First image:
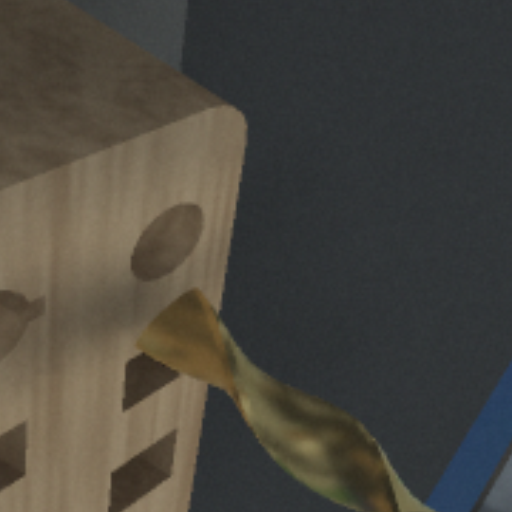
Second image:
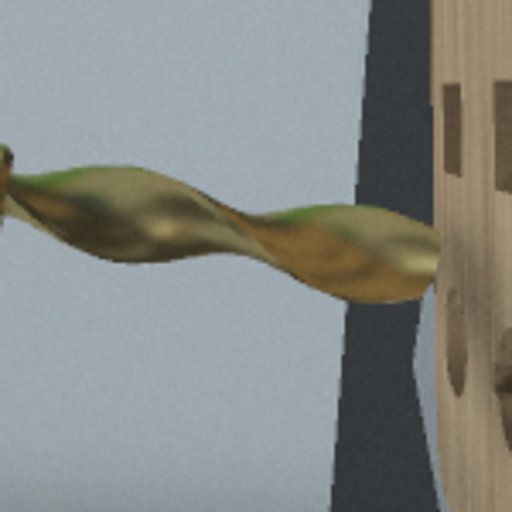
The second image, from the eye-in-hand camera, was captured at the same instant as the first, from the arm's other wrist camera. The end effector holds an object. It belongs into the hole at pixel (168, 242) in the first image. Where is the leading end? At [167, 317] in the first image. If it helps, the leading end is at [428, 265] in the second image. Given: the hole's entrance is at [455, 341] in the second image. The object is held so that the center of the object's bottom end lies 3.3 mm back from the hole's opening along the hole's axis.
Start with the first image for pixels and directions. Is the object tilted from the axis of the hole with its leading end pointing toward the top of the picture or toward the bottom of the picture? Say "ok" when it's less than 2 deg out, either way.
Up
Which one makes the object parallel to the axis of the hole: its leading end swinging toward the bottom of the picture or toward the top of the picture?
Down
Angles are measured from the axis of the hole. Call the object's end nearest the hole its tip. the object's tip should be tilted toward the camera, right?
no
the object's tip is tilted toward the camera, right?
yes
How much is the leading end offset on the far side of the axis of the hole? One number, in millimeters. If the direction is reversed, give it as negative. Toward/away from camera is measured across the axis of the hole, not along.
4.2
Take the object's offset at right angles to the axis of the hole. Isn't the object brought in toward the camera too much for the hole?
No
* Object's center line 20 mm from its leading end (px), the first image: [296, 424]
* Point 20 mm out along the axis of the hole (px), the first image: [313, 333]
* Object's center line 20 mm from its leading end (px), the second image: [243, 233]
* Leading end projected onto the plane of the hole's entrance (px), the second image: [460, 266]
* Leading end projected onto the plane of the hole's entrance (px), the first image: [142, 302]
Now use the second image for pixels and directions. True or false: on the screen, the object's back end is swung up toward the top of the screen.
True
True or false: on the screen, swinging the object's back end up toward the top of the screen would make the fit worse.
True
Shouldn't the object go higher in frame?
No
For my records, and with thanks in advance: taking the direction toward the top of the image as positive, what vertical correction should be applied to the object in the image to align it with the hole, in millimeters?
-7.7 mm
